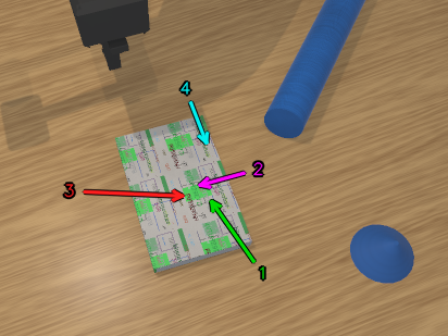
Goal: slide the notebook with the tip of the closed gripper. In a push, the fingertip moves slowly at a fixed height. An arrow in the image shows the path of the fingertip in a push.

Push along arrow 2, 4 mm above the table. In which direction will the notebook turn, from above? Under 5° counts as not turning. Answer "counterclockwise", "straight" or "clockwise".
straight
